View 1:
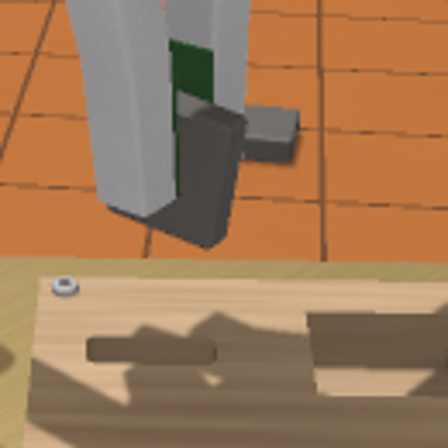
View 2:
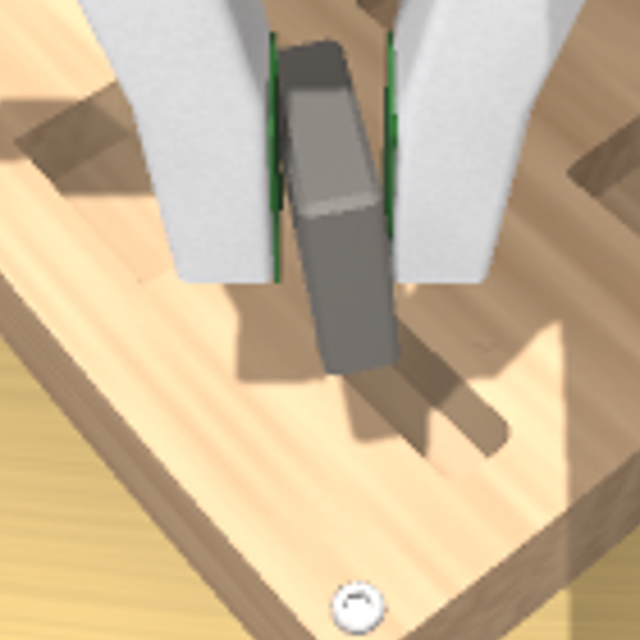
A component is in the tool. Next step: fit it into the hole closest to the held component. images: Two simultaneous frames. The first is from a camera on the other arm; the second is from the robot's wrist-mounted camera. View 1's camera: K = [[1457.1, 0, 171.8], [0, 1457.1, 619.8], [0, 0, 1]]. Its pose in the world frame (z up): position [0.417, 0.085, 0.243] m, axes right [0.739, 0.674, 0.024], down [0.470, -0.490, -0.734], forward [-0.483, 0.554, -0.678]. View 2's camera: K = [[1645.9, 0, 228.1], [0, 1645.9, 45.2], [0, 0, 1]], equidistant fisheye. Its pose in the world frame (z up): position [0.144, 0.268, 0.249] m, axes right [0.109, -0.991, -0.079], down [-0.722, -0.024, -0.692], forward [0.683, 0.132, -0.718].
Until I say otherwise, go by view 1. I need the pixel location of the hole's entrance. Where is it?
[151, 350]
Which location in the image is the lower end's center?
[165, 225]
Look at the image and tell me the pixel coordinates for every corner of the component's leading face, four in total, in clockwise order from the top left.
[109, 211], [125, 200], [222, 238], [208, 250]
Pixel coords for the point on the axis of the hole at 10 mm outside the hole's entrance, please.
[152, 306]
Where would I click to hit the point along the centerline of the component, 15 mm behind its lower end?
[177, 152]
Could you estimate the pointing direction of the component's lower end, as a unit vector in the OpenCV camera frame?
[-0.14, 0.72, 0.68]
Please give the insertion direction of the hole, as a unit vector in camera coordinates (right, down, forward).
[-0.02, 0.73, 0.68]
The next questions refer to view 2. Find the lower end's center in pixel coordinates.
[344, 290]
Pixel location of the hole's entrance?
[410, 387]
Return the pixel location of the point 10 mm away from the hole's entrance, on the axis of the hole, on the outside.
[411, 340]
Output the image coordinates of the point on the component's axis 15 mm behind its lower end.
[330, 190]
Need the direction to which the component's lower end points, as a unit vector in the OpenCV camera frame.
[0.14, 0.76, 0.64]
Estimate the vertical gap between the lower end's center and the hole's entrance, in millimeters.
23.7
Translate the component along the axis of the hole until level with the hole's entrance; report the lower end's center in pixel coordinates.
[349, 407]
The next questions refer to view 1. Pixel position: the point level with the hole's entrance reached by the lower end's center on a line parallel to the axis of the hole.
[163, 331]
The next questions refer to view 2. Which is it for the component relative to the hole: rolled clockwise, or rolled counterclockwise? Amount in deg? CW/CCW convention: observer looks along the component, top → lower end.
29 deg clockwise
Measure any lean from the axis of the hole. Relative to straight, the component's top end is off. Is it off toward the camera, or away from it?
away
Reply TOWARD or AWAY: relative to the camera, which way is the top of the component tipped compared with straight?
AWAY
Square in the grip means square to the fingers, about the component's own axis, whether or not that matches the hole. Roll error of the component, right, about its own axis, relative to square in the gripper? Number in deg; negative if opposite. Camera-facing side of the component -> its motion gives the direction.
10
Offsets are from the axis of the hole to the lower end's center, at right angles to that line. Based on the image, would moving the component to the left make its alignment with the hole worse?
Yes
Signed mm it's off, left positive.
7.2 mm
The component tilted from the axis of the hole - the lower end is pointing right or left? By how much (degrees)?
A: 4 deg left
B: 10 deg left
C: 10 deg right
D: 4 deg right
D
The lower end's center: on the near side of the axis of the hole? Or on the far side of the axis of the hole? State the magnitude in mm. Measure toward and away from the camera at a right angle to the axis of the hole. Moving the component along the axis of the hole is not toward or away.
2.6 mm to the near side
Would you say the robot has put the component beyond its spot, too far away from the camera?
No
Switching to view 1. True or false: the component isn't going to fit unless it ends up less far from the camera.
True
